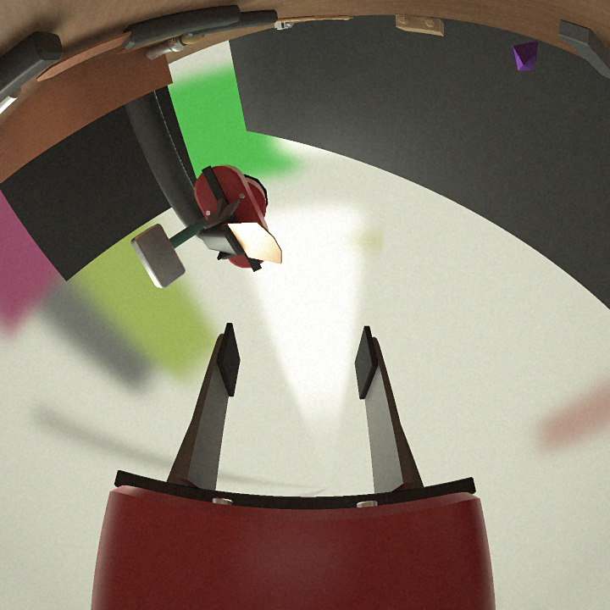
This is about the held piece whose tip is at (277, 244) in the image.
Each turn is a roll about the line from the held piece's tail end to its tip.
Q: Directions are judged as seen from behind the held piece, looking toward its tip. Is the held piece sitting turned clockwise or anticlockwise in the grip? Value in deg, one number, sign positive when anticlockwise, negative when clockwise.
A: -4.8
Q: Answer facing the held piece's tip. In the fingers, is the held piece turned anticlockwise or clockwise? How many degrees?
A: 4.8 degrees anticlockwise
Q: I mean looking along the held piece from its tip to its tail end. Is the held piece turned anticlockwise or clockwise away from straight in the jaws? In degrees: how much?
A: 4.8 degrees anticlockwise
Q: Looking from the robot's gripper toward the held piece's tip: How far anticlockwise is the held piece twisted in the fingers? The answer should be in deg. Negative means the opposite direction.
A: -4.8
